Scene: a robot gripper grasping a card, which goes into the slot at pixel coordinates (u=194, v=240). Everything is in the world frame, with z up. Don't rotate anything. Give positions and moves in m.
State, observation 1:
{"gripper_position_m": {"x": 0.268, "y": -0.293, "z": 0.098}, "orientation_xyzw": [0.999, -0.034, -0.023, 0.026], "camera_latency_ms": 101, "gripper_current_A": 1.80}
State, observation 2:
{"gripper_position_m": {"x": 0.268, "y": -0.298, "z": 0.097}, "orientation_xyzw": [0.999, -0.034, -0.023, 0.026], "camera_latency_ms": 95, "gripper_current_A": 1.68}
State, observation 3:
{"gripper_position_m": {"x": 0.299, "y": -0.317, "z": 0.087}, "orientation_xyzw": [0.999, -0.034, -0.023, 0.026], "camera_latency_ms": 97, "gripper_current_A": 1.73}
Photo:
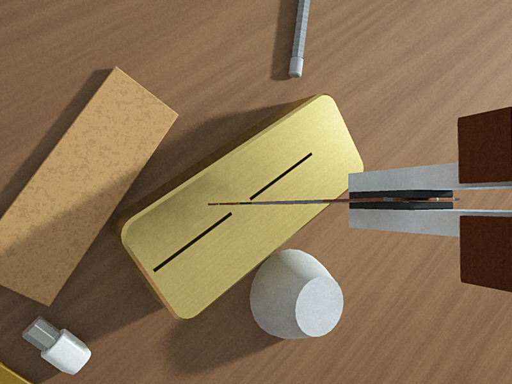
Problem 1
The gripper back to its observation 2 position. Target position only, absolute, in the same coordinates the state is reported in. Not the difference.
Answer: {"x": 0.268, "y": -0.298, "z": 0.097}
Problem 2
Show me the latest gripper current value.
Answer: 1.73 A
